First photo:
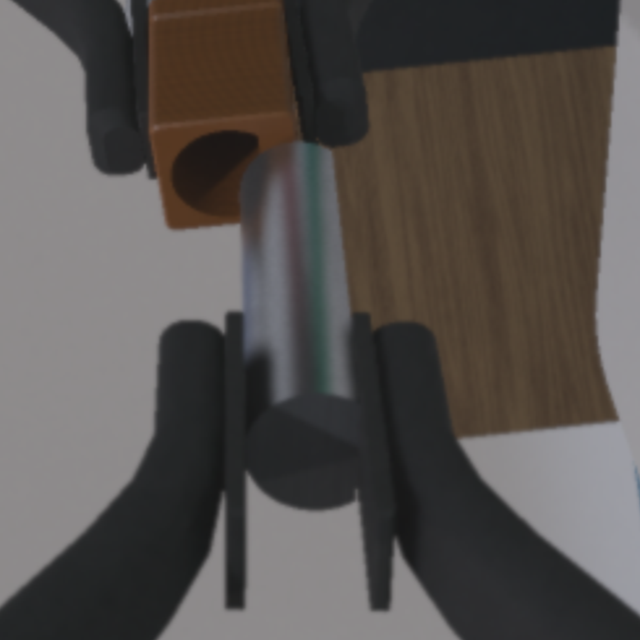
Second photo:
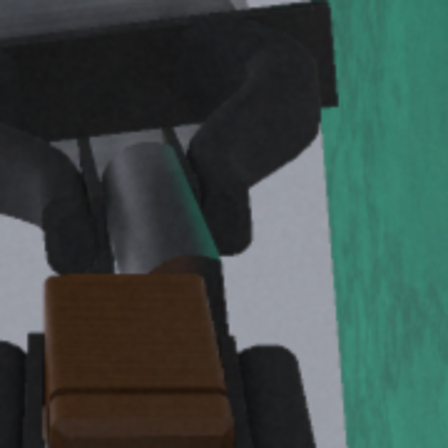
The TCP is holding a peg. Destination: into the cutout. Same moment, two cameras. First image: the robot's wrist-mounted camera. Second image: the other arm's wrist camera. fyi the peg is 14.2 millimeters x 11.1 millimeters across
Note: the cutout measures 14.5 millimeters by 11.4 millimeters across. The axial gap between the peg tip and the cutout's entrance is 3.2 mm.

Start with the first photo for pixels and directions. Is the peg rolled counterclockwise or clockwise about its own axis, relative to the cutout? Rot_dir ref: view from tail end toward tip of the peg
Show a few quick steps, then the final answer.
Across its tip, its midline runs from [251, 192] to [342, 193]
Matched to the cutout, that would run from [252, 197] to [342, 188]
So it's rolled about 7° clockwise
=> Clockwise

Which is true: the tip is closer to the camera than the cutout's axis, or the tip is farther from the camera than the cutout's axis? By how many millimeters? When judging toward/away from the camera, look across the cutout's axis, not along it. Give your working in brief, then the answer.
Tip at [297, 192], cutout at [228, 174]
Gap along the axis ≈ 3.2 mm
Pushed straight in, it lands at [295, 175]
Its miss has a component of 6.1 px farther from the camera
Scale that way ≈ 6.01 px/mm
Offset = 6.1 / 6.01 = 1.0 mm
=> Farther, 1.0 mm

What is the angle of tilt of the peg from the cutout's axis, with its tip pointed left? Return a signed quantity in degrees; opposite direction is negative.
-1

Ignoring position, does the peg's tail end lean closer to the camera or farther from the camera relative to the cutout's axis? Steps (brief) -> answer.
If it were straight, the peg would be seen about 42° from end-on
It's seen about 30° from end-on
Its tail end leans 42 - 30 = 12° closer to the camera, so its tip points farther from the camera
=> Closer
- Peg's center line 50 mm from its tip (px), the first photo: [316, 445]
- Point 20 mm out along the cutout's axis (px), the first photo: [235, 289]
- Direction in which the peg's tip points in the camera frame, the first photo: [0.01, -0.41, 0.91]
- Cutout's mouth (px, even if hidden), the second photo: [121, 340]
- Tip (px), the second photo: [191, 314]
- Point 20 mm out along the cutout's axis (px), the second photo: [110, 249]
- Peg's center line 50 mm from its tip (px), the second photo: [149, 191]
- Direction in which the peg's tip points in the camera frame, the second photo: [0.03, 0.20, -0.98]
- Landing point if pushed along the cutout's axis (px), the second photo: [194, 329]
